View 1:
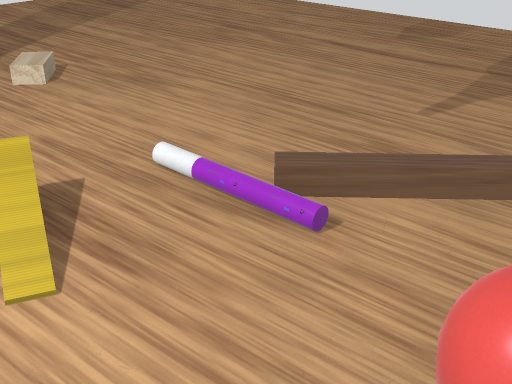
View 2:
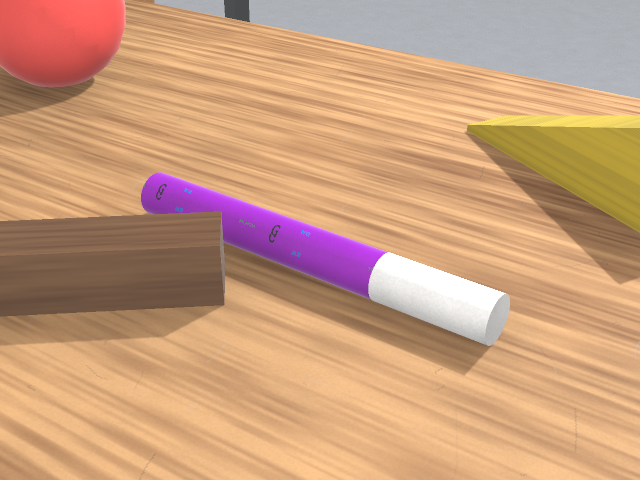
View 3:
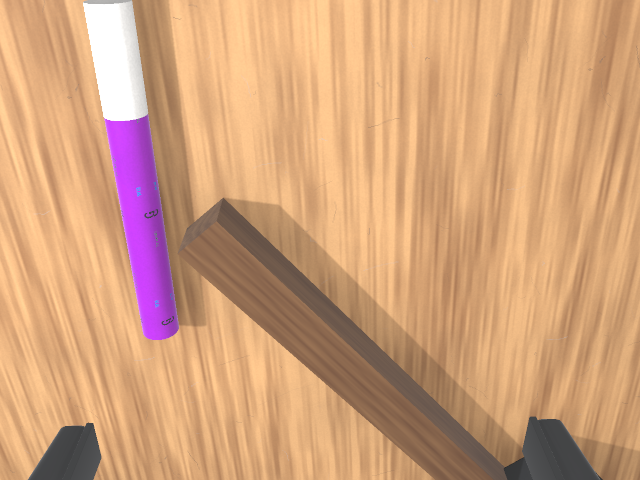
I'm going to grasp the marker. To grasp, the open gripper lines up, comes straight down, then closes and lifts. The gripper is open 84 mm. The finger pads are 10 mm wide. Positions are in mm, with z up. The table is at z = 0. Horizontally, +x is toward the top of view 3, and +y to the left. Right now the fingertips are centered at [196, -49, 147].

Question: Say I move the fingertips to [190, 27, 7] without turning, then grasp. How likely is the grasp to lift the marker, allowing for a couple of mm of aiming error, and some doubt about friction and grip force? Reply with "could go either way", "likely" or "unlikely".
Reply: likely

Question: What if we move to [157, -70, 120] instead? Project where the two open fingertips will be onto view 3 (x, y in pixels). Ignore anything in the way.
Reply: [236, 465] and [550, 460]

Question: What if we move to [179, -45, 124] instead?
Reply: [125, 418] and [471, 413]

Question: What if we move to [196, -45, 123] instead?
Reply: [115, 359] and [478, 355]

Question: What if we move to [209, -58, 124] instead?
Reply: [162, 317] and [544, 312]

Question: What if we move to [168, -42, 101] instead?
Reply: [139, 386] and [435, 382]

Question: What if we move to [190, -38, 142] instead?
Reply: [57, 442] and [462, 437]
